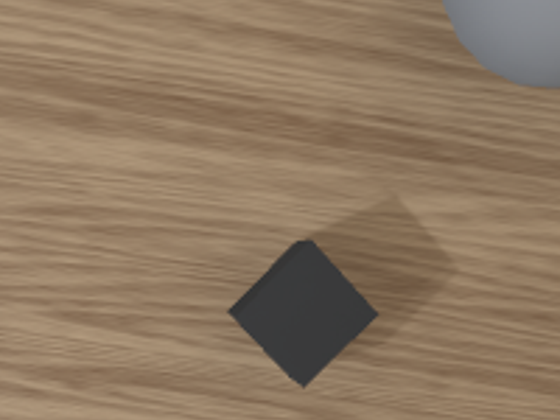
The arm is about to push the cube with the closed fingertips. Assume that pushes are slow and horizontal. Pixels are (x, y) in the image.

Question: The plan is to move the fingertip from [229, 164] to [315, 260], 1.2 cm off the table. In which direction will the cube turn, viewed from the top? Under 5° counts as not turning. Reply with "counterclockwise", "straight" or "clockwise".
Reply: clockwise
